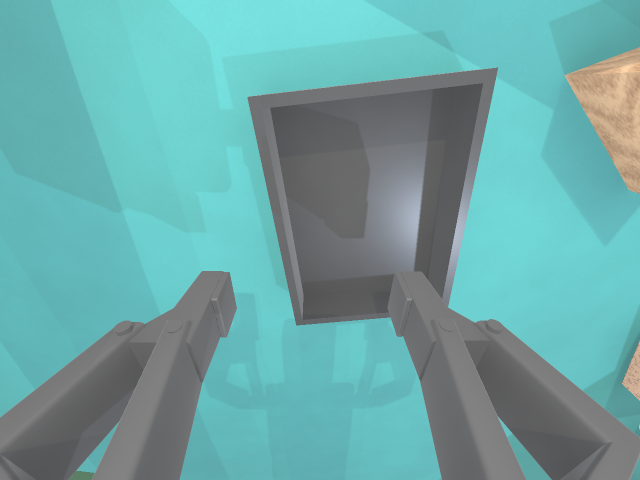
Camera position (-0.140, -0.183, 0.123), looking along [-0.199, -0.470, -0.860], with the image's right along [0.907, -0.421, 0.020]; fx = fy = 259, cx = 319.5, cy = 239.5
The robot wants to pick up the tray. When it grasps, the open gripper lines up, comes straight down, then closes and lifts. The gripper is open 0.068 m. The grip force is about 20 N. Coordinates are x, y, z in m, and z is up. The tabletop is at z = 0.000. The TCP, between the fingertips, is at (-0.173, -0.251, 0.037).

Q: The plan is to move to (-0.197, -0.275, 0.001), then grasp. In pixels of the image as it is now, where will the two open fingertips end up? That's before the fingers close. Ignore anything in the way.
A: (238, 291) and (349, 291)

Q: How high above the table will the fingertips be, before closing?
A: 0.001 m

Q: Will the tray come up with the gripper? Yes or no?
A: No

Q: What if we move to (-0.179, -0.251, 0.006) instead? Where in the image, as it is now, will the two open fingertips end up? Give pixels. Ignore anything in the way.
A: (238, 255) and (364, 256)

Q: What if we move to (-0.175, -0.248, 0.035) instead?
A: (225, 284) and (382, 284)

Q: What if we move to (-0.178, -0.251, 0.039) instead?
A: (221, 296) and (380, 296)

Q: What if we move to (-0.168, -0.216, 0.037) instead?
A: (189, 218) and (376, 220)

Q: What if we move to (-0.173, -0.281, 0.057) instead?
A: (261, 371) and (423, 370)

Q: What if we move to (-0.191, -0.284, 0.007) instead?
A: (253, 302) and (365, 302)
